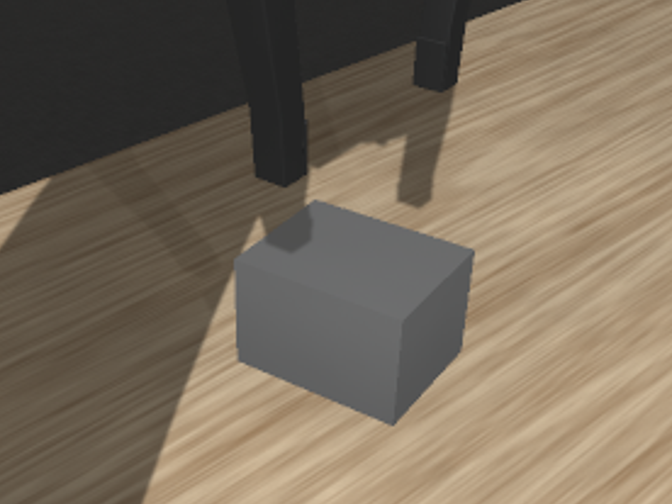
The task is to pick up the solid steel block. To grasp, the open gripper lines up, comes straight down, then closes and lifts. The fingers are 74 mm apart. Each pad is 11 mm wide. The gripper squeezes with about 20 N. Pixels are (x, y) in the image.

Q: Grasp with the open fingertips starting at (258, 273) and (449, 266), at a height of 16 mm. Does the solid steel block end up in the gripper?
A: No.
